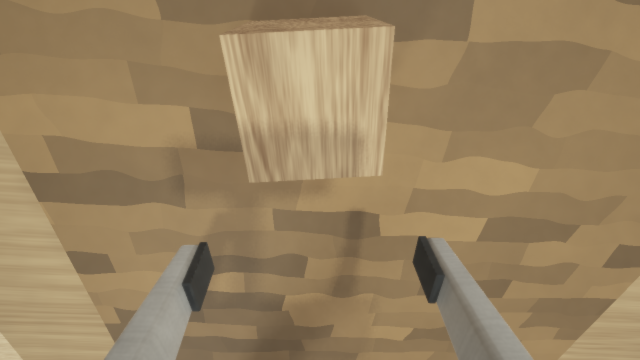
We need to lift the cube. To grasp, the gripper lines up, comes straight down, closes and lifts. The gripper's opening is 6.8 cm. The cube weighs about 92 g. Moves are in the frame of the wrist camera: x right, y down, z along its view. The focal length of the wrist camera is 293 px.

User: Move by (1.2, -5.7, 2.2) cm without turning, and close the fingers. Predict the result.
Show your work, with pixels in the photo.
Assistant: Open fingertips: (260, 100) and (427, 98)
Their height above the table: 3.5 cm
Way in: a finger hits the cube at (250, 100).
Answer: A finger hits the cube on the way in.

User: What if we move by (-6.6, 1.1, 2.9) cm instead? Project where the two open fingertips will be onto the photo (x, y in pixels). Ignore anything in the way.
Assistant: (82, 262) and (241, 257)

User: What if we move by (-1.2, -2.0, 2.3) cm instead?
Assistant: (202, 192) and (367, 188)

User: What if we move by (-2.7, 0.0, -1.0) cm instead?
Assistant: (107, 263) and (335, 256)

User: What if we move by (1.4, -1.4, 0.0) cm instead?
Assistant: (253, 212) and (455, 206)
